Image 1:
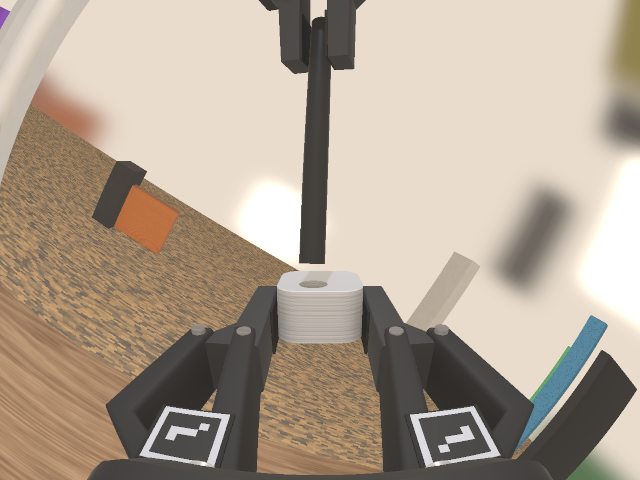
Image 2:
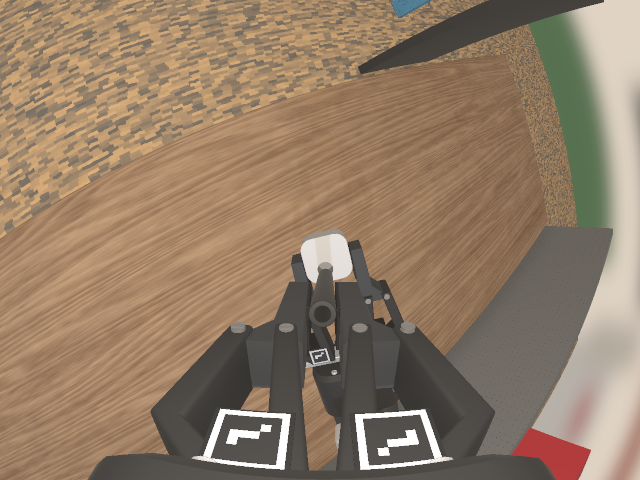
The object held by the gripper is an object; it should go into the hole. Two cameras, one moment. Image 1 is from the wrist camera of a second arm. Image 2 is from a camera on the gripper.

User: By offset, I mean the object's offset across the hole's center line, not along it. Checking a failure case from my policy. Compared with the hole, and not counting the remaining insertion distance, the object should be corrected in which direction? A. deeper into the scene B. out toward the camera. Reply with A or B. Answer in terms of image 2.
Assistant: B
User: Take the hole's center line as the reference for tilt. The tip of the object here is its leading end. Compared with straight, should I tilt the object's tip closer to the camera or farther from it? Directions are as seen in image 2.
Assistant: Closer to the camera.
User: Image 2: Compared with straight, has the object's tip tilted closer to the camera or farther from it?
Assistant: Farther from the camera.
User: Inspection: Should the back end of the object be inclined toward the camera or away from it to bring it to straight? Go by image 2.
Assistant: The back end should be inclined 12° away from the camera.
